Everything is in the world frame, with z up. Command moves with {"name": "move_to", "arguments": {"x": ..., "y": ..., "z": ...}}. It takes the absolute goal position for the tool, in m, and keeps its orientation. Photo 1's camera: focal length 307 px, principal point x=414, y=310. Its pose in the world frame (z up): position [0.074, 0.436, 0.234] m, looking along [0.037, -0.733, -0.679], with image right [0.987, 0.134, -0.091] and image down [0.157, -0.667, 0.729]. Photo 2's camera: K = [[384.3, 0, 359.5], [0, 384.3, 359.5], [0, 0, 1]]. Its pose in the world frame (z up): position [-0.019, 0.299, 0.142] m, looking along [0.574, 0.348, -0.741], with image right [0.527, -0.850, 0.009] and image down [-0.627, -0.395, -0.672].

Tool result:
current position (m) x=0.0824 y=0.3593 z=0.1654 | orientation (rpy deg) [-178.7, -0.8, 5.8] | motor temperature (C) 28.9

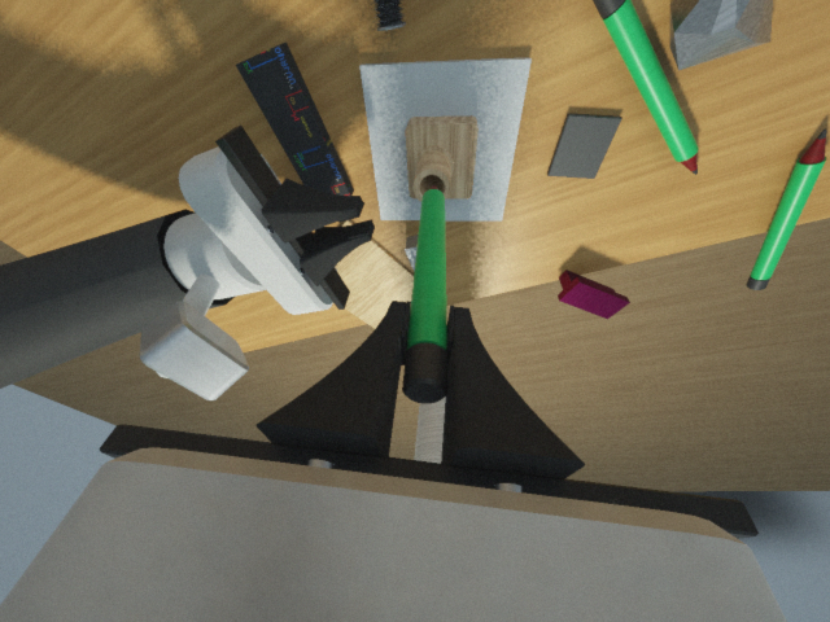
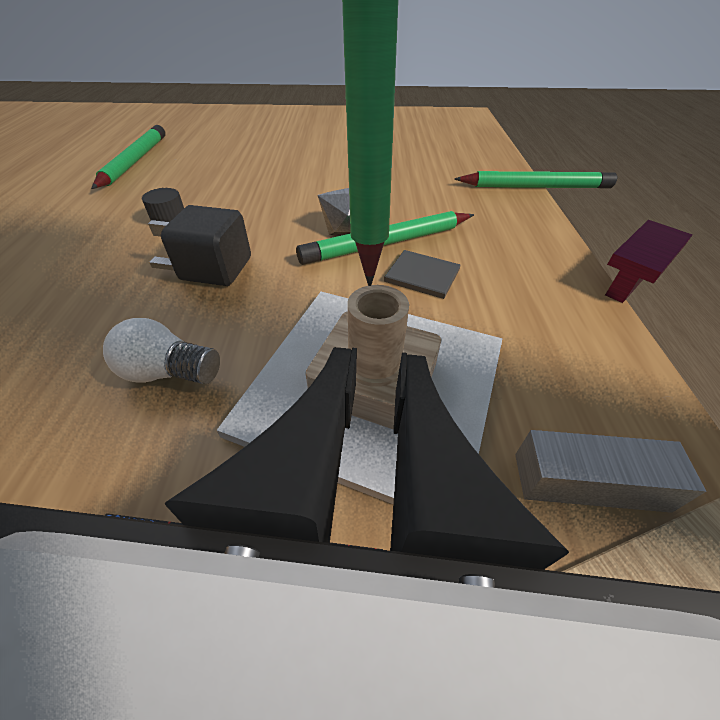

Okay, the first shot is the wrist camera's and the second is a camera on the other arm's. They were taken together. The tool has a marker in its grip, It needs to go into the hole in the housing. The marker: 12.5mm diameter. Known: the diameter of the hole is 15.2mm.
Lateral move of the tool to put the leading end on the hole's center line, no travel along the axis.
{"name": "move_to", "arguments": {"x": 0.0814, "y": 0.3549, "z": 0.1654}}

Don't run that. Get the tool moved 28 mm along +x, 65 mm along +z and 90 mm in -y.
{"name": "move_to", "arguments": {"x": 0.1104, "y": 0.2693, "z": 0.2304}}
